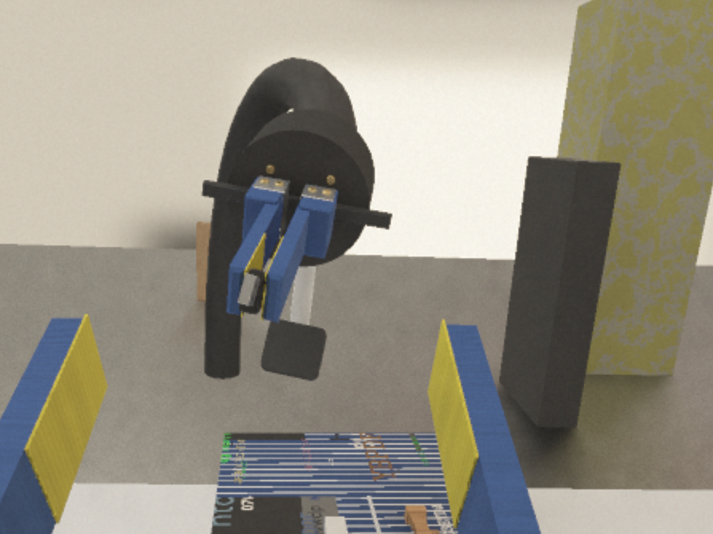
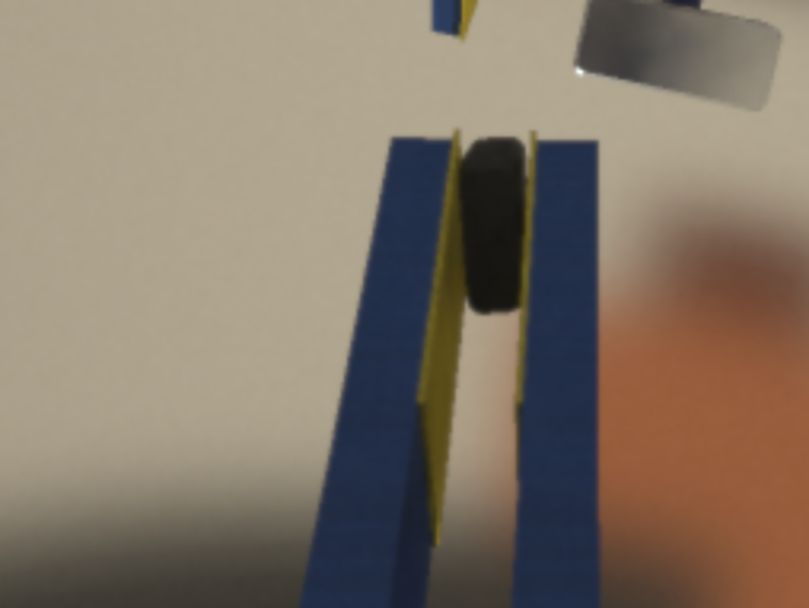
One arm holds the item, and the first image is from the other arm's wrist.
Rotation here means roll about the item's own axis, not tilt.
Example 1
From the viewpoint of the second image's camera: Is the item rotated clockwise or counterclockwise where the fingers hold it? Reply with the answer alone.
counterclockwise

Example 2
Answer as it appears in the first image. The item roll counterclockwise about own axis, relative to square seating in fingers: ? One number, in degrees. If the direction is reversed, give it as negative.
-4.6

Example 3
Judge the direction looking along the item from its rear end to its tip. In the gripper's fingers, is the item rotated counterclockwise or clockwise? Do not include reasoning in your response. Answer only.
counterclockwise

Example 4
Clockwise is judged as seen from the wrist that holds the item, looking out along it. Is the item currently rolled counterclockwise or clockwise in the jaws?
counterclockwise
